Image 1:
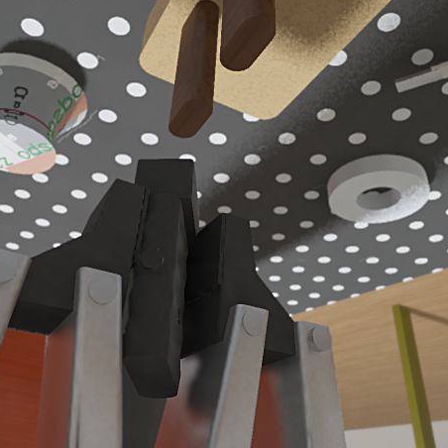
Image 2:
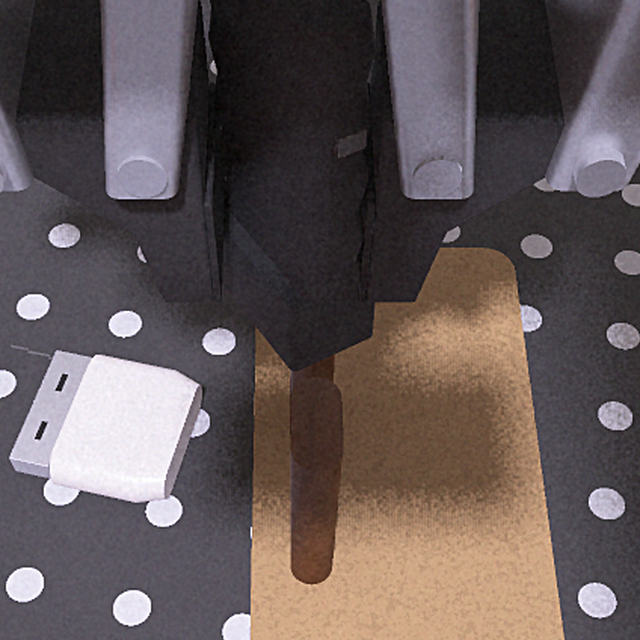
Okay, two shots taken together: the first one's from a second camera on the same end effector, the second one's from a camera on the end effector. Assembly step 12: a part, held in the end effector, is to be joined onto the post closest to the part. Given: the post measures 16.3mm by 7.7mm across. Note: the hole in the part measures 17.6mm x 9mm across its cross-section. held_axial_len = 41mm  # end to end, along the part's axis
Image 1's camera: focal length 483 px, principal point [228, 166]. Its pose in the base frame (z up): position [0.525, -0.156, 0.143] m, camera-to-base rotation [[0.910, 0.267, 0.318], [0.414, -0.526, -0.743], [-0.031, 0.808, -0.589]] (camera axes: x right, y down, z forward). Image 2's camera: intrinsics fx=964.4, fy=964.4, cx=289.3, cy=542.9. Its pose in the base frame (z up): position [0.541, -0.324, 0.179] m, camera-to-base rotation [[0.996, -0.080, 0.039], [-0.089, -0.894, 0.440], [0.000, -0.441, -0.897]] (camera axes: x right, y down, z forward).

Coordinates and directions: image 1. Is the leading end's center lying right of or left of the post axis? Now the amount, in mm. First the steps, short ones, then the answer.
Leading end at [170, 188], post at [190, 119]
Gap along the axis ≈ 23.7 mm
Pushed straight on, it lands at [180, 109]
Its miss has a component of 10.7 px left
Scale that way ≈ 3.96 px/mm
Offset = 10.7 / 3.96 = 2.7 mm
Answer: Left, 2.7 mm
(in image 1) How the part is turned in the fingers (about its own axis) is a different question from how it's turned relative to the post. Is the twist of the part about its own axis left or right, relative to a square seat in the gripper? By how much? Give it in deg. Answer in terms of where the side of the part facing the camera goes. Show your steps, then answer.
Across its leading end, its midline runs from [144, 188] to [197, 188]
Square in the fingers, that would run from [146, 180] to [194, 196]
So it's rolled about 31° left
Answer: Left, 31 deg
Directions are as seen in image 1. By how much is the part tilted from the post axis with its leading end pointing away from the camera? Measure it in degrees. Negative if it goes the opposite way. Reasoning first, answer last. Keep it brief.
Leading end at [170, 188]
30 mm back along its center line: [158, 317]
If it were straight, that would be at [154, 323]
The difference has a component of 5.2 px toward the camera
At about 1.77 px/mm, that's 5.2 / 1.77 = 2.9 mm
Its tail end leans asin(2.9 / 30) = 6° that way, so its leading end points away from the camera
Answer: 6
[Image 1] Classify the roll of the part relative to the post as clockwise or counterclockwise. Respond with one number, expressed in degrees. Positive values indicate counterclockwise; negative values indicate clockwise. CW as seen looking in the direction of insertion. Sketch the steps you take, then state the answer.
Across its leading end, its midline runs from [144, 188] to [197, 188]
Matched to the post, that would run from [146, 180] to [194, 196]
So it's rolled about 31° counterclockwise
Answer: 31
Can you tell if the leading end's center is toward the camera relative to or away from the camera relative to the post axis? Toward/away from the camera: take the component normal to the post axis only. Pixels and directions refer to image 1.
Toward
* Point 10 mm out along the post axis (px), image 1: [186, 150]
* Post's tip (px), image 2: [316, 422]
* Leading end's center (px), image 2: [291, 304]
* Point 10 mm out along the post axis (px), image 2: [318, 382]
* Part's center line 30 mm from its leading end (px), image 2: [287, 80]
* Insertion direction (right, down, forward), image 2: [0.00, 0.44, 0.90]
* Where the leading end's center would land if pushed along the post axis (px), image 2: [291, 411]
